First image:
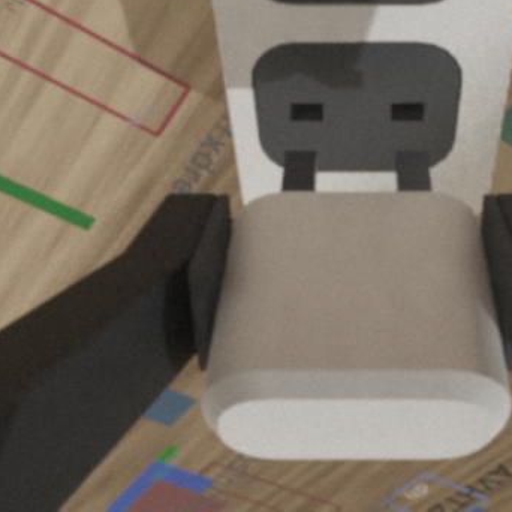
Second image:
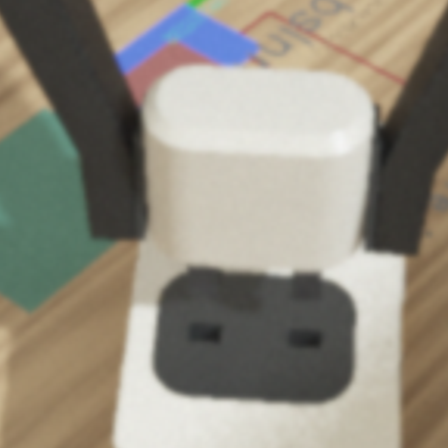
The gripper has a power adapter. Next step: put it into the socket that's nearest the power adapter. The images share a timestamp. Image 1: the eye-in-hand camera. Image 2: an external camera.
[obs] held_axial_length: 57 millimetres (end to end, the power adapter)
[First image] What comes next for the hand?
It's lined up and straight, so guide it straight in.
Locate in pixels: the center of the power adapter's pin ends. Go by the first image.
[356, 156]
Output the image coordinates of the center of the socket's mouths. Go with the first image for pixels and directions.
[357, 112]
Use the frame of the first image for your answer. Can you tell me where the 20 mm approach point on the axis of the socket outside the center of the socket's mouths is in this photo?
[357, 174]
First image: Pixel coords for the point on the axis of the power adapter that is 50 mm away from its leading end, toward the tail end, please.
[356, 382]
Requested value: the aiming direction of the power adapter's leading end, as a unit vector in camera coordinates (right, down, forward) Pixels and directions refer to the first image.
[0.00, -0.66, 0.76]
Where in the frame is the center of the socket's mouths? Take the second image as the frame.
[254, 335]
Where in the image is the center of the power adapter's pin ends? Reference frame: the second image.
[254, 291]
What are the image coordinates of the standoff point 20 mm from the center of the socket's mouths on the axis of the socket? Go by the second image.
[256, 277]
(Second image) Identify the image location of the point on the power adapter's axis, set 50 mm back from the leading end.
[257, 127]
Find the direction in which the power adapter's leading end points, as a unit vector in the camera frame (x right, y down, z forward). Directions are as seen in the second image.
[0.01, 0.62, 0.79]
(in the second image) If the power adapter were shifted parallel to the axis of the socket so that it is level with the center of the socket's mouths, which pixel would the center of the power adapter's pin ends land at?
[254, 334]
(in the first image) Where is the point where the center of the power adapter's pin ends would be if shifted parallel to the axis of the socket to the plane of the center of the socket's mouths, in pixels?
[356, 111]
